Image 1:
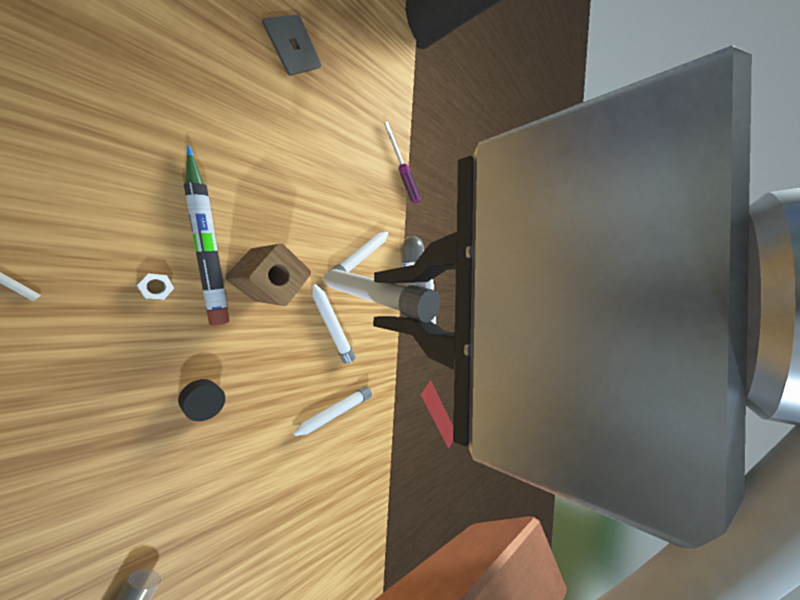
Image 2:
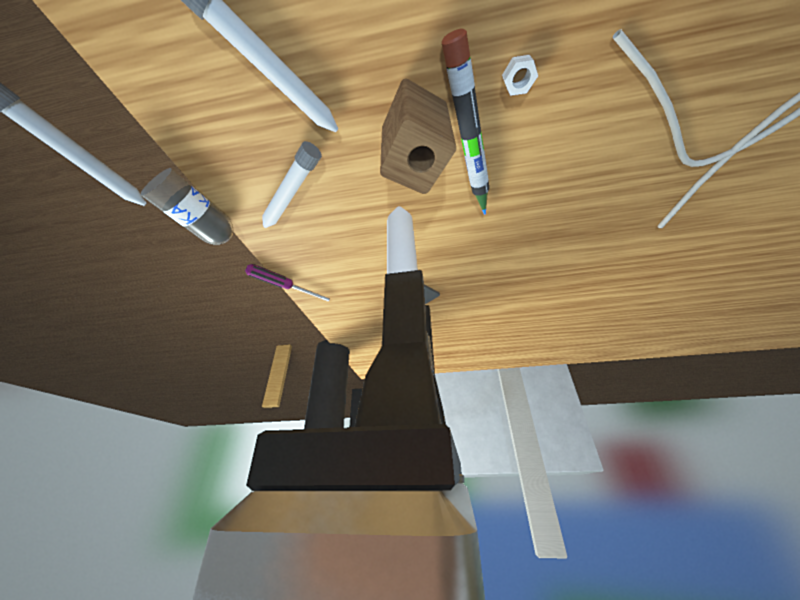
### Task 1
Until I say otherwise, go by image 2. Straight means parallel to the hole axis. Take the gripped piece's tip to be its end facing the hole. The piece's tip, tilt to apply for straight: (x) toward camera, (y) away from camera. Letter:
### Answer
x

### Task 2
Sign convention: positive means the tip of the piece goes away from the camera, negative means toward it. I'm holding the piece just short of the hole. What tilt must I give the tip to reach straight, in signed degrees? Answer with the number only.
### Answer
-9

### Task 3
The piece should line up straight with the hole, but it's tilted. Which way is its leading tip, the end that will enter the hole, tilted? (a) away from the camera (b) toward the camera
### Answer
a

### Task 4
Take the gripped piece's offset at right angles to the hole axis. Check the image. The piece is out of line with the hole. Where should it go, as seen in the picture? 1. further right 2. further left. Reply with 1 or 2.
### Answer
1

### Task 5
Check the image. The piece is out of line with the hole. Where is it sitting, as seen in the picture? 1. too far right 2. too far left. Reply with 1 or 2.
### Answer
2

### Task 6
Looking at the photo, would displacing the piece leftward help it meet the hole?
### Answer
No

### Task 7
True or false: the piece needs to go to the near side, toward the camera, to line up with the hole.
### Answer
True

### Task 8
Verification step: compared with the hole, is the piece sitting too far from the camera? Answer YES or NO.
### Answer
YES

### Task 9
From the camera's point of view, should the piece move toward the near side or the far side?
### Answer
Toward the near side.

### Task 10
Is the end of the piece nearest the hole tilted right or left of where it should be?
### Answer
left
